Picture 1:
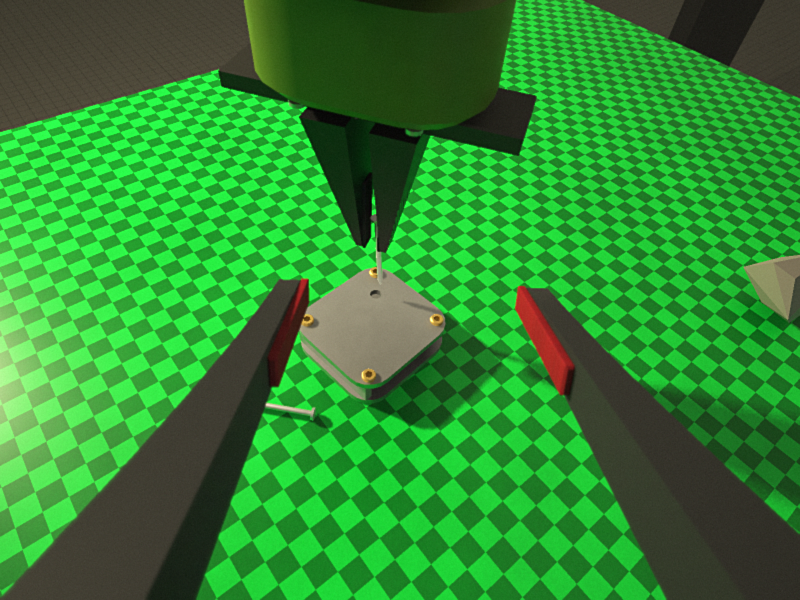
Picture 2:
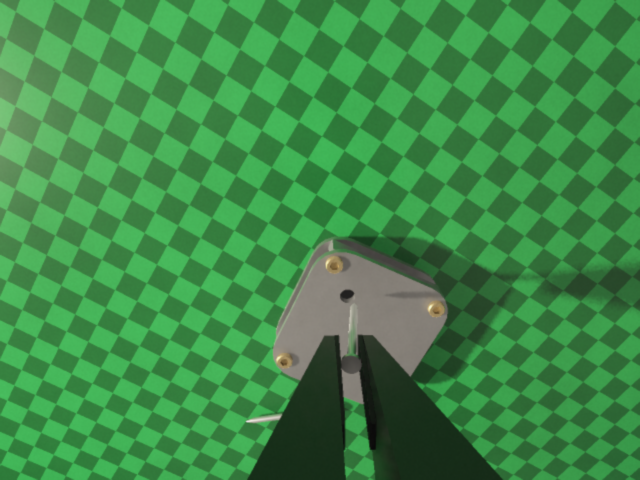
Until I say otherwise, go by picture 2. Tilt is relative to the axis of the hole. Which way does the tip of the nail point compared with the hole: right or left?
Right
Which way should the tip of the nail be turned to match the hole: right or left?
Left
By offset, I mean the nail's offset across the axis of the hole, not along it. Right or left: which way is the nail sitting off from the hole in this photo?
right
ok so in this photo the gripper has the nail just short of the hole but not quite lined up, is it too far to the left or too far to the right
too far to the right
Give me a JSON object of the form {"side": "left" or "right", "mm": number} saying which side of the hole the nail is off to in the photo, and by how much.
{"side": "right", "mm": 2}
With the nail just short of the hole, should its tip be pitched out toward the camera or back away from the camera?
Out toward the camera
